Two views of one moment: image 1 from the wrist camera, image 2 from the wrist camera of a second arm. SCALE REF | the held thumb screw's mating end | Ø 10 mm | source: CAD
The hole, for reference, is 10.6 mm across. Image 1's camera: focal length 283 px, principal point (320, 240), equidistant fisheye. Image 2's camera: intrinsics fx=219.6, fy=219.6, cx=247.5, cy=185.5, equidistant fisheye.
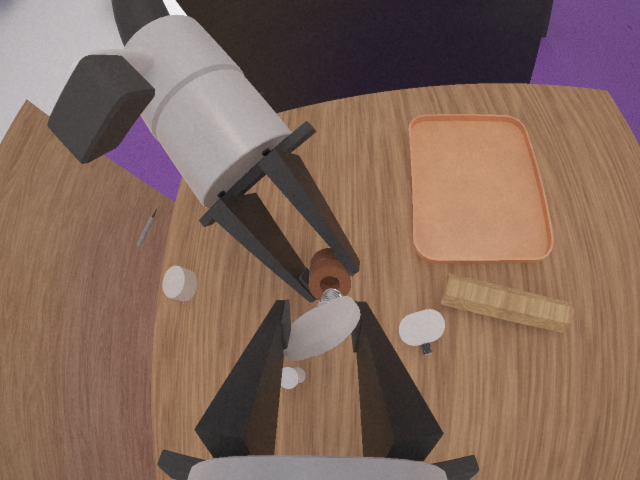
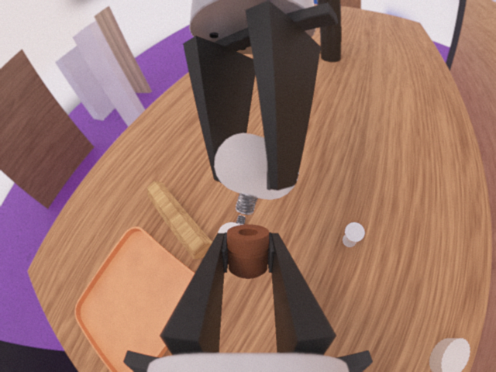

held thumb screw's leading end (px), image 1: (333, 296)
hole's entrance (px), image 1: (329, 285)
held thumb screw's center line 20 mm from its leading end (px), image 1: (320, 322)
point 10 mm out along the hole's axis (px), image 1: (330, 296)
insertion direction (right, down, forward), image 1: [0.01, -0.40, 0.91]
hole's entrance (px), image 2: (247, 231)
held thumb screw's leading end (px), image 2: (244, 210)
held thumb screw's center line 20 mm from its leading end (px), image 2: (254, 174)
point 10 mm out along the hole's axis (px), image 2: (247, 213)
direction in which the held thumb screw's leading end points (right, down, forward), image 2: [-0.26, 0.91, 0.32]
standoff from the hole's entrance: 11.7 mm
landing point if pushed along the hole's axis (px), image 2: (244, 231)
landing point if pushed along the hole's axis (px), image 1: (332, 283)
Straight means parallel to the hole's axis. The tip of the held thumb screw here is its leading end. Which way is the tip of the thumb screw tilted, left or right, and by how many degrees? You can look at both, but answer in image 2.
Left, 15.1 degrees
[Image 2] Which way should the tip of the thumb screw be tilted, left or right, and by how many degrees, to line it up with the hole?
Right, 15.1 degrees
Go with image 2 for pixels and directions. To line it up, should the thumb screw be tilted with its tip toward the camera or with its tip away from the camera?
Tilt it 9.6° with its tip toward the camera.
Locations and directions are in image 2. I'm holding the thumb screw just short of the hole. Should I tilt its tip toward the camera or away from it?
Toward the camera.
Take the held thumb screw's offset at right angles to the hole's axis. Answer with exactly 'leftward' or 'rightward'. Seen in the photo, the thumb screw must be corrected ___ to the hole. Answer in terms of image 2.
rightward
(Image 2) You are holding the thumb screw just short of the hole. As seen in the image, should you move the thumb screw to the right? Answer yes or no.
Yes
